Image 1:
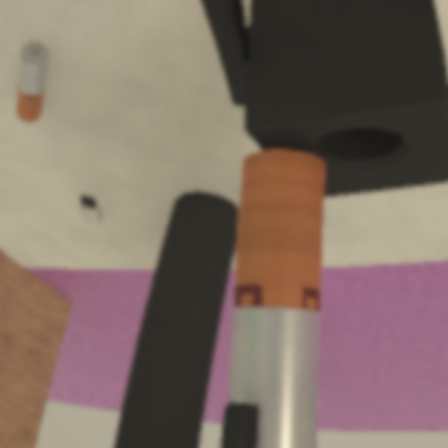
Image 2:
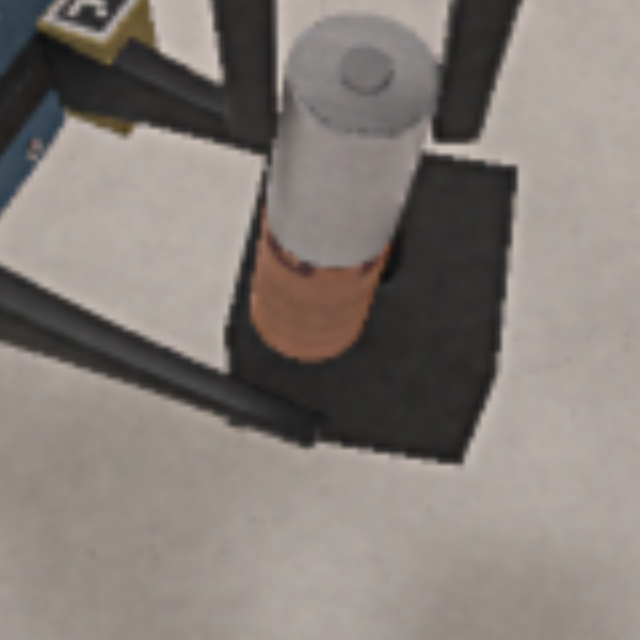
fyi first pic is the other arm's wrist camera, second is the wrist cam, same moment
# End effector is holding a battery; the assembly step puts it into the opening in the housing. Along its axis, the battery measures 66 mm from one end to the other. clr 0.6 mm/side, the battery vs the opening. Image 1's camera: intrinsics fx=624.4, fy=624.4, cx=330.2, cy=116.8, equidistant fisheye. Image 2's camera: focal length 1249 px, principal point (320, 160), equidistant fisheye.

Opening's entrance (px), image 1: (359, 151)
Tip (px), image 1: (283, 162)
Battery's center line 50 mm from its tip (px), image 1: (273, 393)
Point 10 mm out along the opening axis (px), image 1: (361, 193)
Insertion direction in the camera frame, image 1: [-0.02, -0.89, 0.46]
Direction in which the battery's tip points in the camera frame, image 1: [0.03, -0.92, 0.38]
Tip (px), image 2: (307, 308)
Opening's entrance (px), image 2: (350, 237)
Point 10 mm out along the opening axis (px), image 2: (354, 204)
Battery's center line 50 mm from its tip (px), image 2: (348, 141)
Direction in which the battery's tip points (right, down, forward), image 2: [-0.11, 0.52, 0.85]
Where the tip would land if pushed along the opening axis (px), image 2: (306, 315)
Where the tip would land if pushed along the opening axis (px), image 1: (283, 152)
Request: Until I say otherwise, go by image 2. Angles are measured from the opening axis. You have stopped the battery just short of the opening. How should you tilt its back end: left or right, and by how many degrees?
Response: Left, 4°
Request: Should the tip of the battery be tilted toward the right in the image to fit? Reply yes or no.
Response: yes
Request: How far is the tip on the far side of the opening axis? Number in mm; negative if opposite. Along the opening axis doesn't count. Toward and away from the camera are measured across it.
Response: -16
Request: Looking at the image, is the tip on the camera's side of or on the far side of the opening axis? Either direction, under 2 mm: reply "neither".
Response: Camera's side
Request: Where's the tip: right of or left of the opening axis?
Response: Left
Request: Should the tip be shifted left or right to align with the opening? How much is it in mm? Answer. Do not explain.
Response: Right, 6 mm
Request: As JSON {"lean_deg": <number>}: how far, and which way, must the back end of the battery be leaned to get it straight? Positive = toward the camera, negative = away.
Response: {"lean_deg": -4}
